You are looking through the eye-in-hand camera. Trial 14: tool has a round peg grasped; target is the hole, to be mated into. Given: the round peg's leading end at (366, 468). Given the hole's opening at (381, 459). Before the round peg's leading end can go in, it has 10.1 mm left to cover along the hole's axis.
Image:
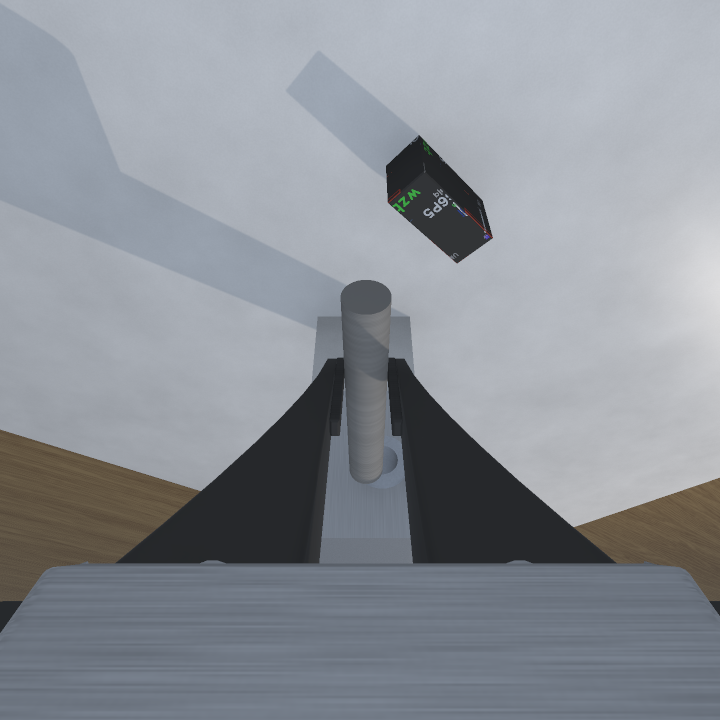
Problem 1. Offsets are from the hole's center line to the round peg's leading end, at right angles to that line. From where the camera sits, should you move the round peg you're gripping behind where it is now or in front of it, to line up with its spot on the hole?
Behind
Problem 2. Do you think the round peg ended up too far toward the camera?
Yes
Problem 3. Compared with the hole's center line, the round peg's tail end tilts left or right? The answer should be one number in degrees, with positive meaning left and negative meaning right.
0.0
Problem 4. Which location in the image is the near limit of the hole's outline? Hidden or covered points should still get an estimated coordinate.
(381, 474)
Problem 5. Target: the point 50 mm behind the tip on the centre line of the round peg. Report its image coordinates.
(366, 388)
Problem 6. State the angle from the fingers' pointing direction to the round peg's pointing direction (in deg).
66.2 degrees
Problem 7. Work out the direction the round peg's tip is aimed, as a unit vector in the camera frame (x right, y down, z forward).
[0.00, 0.66, 0.75]
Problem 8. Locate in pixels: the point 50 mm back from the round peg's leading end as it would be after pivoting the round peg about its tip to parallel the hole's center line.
(366, 388)
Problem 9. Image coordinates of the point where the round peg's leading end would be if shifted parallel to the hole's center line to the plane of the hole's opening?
(366, 481)
